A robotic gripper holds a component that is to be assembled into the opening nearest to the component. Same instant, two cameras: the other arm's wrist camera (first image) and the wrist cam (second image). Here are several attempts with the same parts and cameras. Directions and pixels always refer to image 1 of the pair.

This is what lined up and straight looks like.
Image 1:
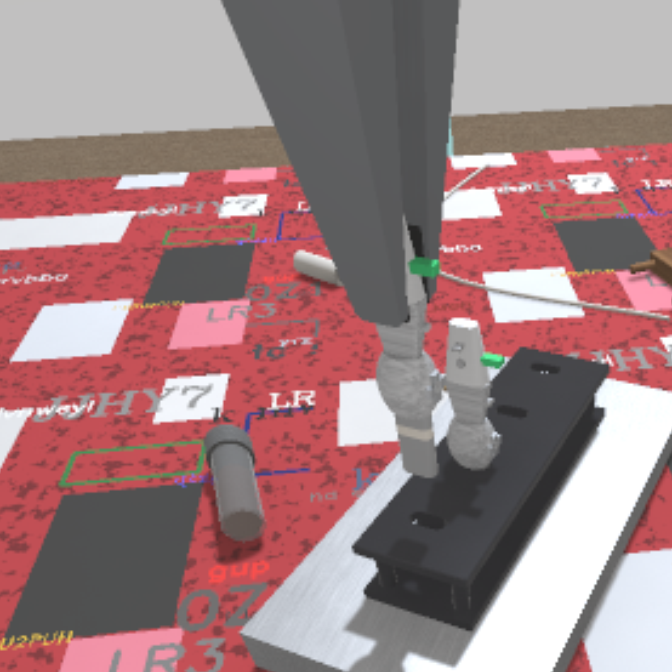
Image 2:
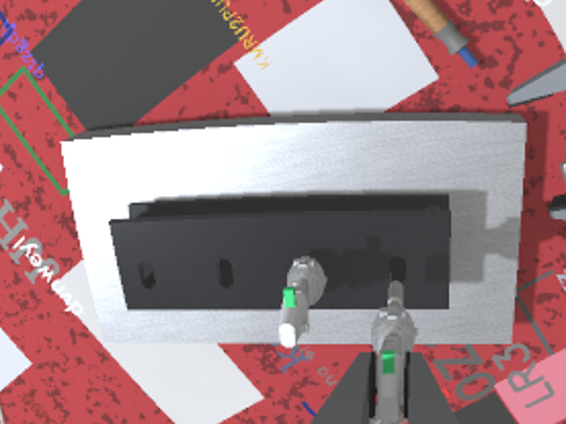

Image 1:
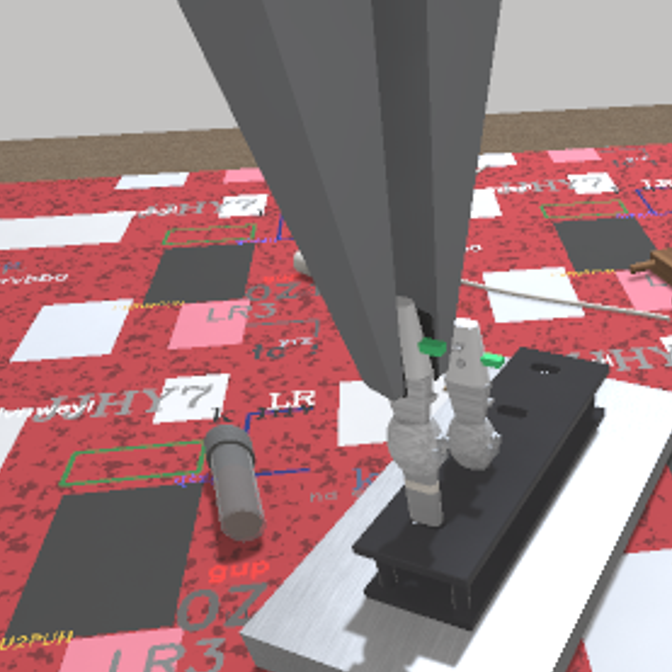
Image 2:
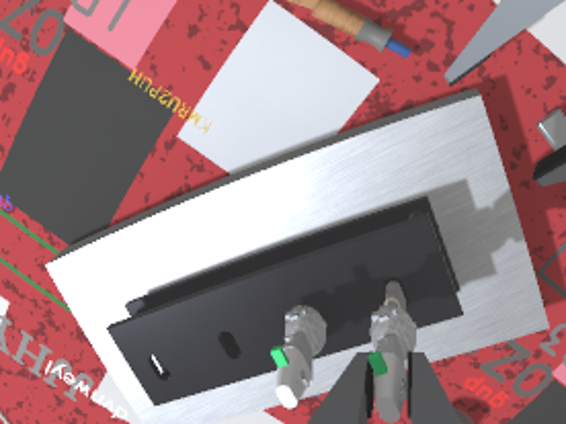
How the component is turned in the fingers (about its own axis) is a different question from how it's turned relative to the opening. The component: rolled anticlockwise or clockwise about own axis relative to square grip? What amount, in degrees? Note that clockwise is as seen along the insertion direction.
19 degrees anticlockwise

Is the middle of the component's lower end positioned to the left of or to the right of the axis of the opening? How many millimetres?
0.3 mm left

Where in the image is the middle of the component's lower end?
(426, 519)

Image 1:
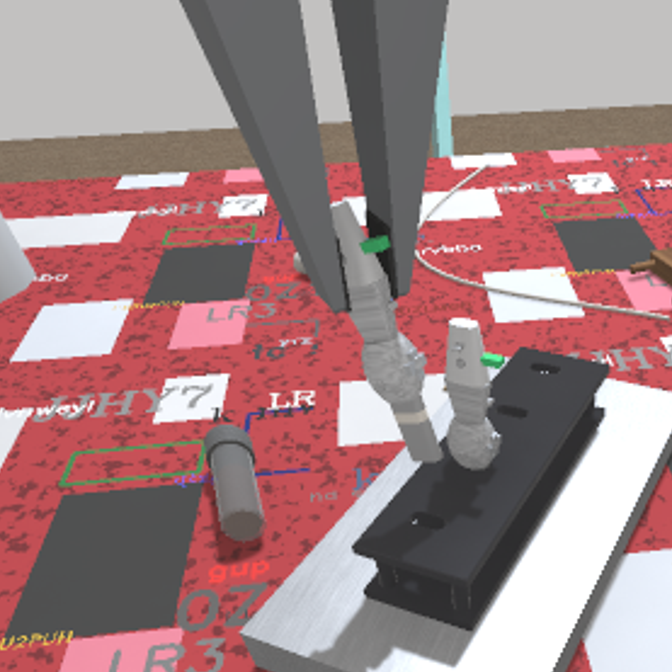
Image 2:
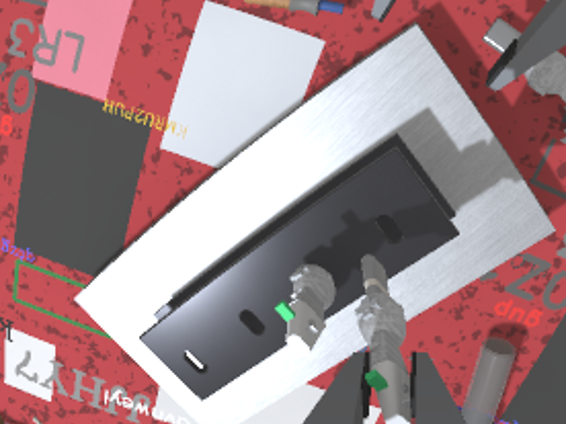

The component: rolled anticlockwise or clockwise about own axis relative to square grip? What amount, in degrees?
31 degrees anticlockwise

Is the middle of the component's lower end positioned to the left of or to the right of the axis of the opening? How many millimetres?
2.2 mm right

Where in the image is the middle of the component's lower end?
(427, 458)

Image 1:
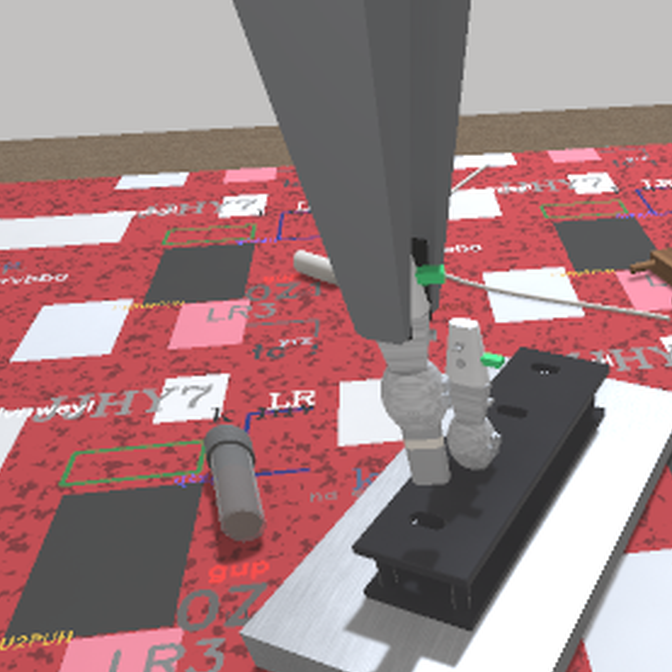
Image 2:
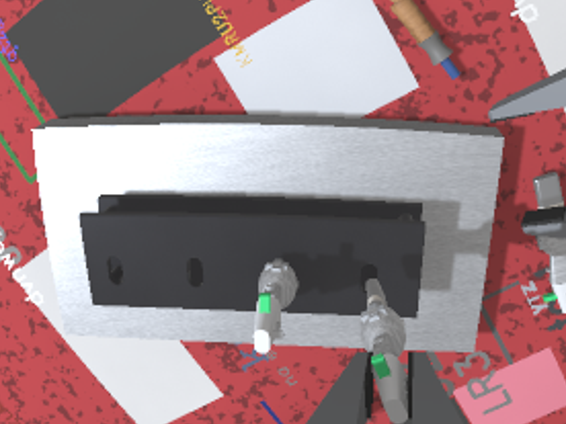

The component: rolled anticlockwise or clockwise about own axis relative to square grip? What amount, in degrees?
19 degrees anticlockwise

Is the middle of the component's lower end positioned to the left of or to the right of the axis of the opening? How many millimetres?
2.5 mm right

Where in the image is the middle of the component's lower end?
(431, 479)

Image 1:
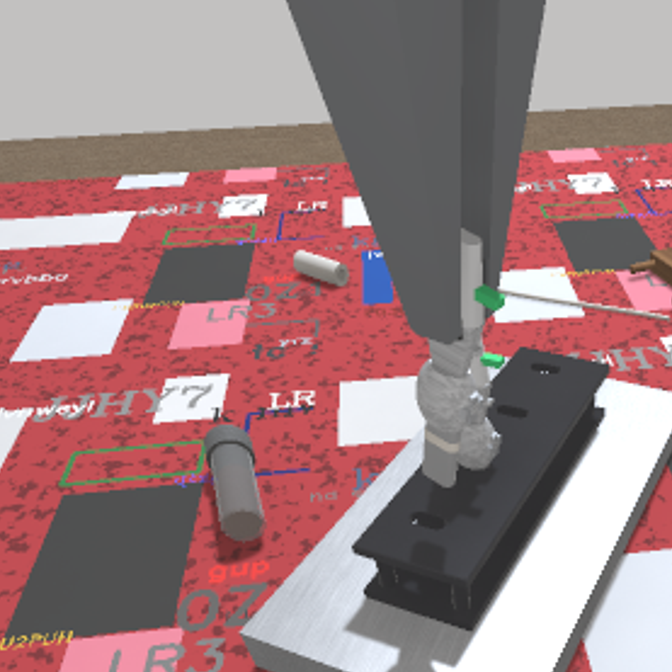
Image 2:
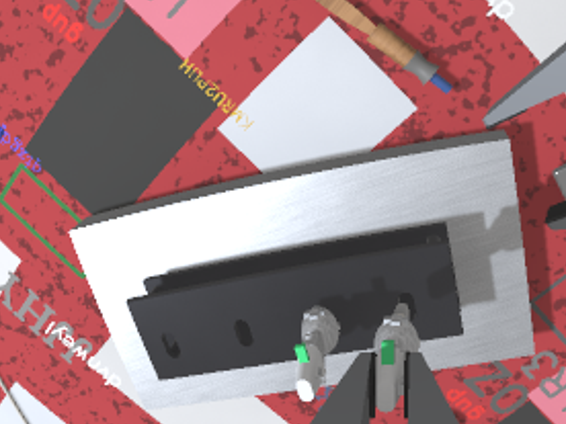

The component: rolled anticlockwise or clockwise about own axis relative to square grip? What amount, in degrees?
0 degrees

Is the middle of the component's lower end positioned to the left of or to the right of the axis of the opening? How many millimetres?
4.4 mm right

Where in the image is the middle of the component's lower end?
(438, 477)

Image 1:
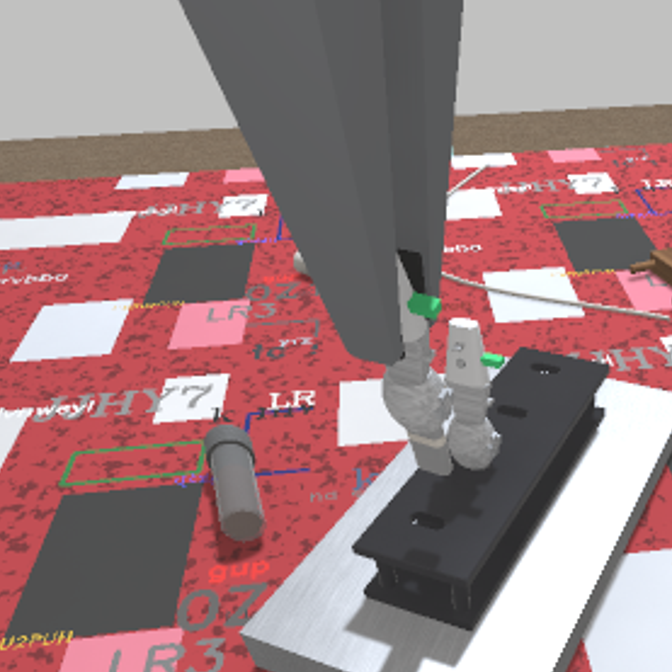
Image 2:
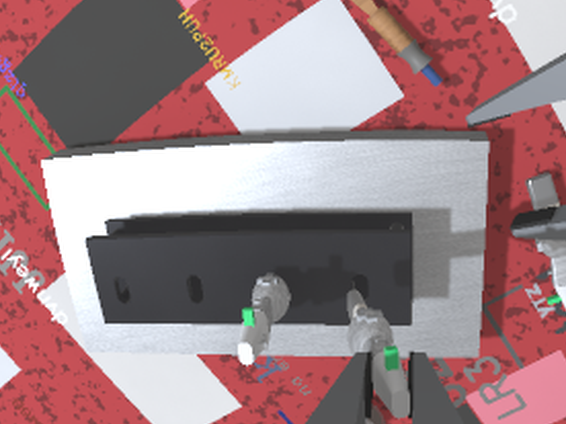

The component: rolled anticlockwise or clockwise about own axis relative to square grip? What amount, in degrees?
1 degree anticlockwise

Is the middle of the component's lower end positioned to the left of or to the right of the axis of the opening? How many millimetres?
3.8 mm right

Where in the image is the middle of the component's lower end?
(435, 466)
